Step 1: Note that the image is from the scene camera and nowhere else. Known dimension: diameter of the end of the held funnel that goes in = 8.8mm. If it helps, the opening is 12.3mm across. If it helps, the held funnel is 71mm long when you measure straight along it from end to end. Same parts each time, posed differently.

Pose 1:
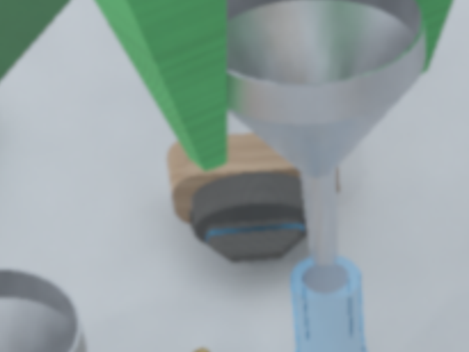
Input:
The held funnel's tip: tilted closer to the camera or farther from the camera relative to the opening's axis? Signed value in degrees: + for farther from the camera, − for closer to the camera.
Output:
0.0
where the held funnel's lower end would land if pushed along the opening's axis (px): [325, 277]
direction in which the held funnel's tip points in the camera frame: [-0.02, 0.76, 0.65]

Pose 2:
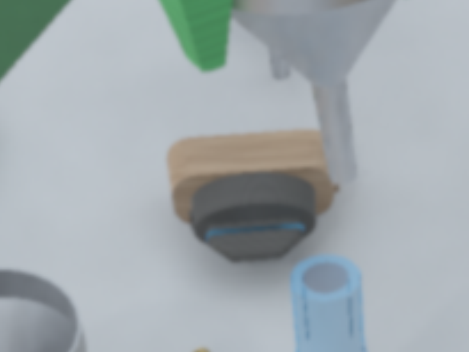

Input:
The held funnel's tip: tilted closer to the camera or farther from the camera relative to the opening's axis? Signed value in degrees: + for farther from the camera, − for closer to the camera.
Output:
-3.3
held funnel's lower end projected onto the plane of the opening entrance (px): [348, 258]
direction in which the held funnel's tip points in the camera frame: [0.07, 0.79, 0.61]

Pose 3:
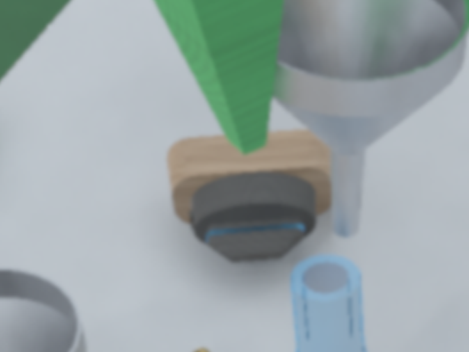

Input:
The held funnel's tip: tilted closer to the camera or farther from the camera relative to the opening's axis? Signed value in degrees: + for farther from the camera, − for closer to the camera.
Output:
+5.8
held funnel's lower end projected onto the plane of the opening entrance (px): [347, 260]
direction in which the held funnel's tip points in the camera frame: [-0.09, 0.70, 0.71]

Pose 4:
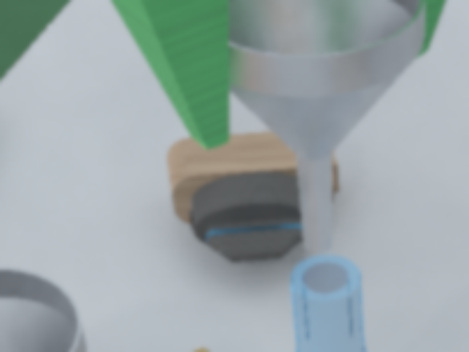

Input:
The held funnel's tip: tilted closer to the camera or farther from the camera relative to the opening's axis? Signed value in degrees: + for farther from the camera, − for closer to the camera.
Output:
-2.6
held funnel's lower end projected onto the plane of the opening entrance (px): [320, 276]
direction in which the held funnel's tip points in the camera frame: [-0.04, 0.79, 0.61]

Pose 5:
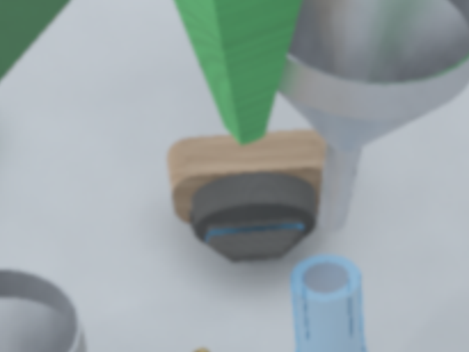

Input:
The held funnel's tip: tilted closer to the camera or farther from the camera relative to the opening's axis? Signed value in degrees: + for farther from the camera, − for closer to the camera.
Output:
+8.6
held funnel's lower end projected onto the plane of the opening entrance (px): [335, 279]
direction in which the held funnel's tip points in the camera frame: [-0.19, 0.66, 0.73]

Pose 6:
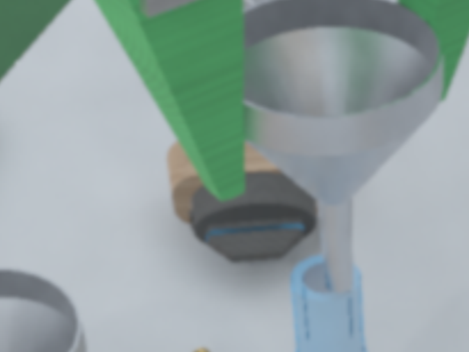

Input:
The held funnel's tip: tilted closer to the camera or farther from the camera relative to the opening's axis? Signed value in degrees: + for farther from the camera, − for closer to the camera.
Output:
0.0
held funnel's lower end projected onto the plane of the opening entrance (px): [339, 287]
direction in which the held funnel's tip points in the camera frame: [-0.02, 0.76, 0.65]

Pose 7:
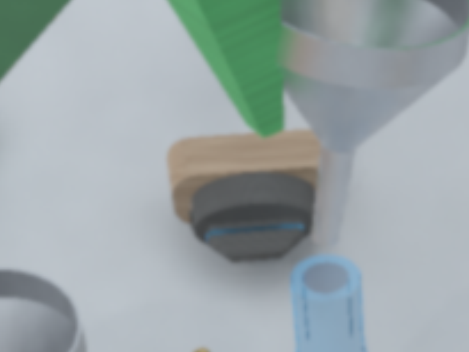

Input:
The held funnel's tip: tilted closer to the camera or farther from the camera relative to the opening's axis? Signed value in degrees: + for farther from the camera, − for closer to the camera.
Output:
-3.1
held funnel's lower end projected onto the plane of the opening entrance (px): [327, 271]
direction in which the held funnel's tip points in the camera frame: [-0.18, 0.80, 0.58]
